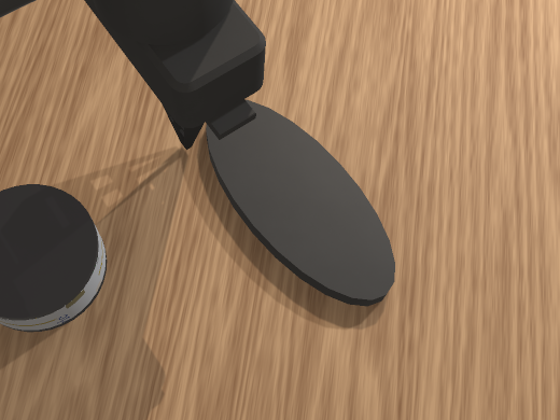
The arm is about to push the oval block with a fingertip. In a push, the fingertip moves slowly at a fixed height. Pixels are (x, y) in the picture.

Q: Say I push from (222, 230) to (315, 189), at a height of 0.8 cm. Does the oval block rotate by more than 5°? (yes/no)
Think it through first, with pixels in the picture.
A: In the picture, it goes mostly right.
The center of mass is at (296, 198).
The push's line passes through the center of mass.
Pushing right, through the center of mass, slides it with almost no turn.
Answer: no
